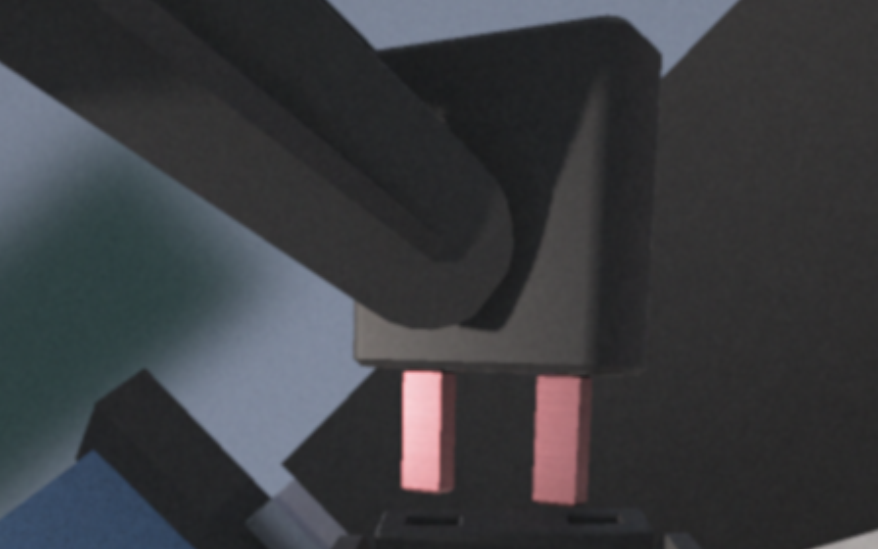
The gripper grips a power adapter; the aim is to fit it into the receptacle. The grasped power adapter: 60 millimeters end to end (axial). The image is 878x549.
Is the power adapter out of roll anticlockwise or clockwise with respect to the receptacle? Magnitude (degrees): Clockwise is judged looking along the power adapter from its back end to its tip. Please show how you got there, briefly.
Across its tip, its midline runs from (410, 489) to (580, 506)
Matched to the receptacle, that would run from (392, 494) to (589, 500)
So it's rolled about 30° clockwise
Answer: 30° clockwise

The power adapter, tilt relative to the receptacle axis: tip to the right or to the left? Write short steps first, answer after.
Tip at (491, 497)
50 mm back along its center line: (502, 130)
If it were straight, that would be at (487, 120)
The difference has a component of 13.9 px to the right
At about 7.57 px/mm, that's 13.9 / 7.57 = 1.8 mm
Its back end leans asin(1.8 / 50) = 2° that way, so its tip points to the left
Answer: left

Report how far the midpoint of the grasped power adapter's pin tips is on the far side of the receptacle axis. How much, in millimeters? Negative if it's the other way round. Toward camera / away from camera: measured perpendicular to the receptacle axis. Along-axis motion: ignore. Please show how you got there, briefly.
Tip at (491, 497), receptacle at (514, 519)
Gap along the axis ≈ 1.3 mm
Pushed straight in, it lands at (491, 506)
Its miss has a component of 13.5 px further from the camera
Scale that way ≈ 1.78 px/mm
Offset = 13.5 / 1.78 = 7.6 mm
Answer: 7.6

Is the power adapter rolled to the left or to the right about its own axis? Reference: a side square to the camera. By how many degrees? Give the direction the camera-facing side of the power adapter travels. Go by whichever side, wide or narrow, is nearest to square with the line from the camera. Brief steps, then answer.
Across its tip, its midline runs from (410, 489) to (580, 506)
Square to the camera, that would run from (392, 494) to (589, 500)
So it's rolled about 30° to the left
Answer: 30° left

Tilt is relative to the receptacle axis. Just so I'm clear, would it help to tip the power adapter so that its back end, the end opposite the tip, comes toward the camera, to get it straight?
Yes

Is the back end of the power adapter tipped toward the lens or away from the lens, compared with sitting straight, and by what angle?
Away from the lens, 7°

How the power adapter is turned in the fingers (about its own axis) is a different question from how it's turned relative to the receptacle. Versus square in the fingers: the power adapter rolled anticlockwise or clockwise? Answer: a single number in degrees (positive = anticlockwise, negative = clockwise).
-27

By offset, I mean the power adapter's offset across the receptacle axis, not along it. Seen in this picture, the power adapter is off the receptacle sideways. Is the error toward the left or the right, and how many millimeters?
Toward the left, 3.2 mm

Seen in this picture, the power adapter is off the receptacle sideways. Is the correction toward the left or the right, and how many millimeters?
Toward the right, 3.2 mm
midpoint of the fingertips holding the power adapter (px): (499, 283)
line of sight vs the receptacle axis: 75°
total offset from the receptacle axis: 8.3 mm
